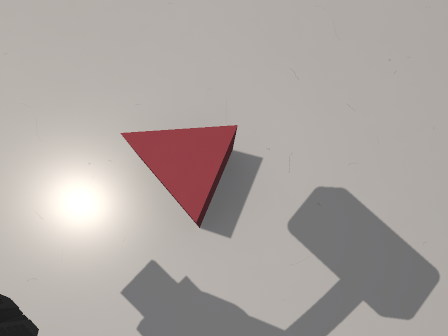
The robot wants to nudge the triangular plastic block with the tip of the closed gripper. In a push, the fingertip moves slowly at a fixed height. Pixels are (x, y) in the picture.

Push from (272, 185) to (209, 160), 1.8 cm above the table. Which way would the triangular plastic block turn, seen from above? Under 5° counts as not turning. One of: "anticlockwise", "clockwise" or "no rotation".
anticlockwise
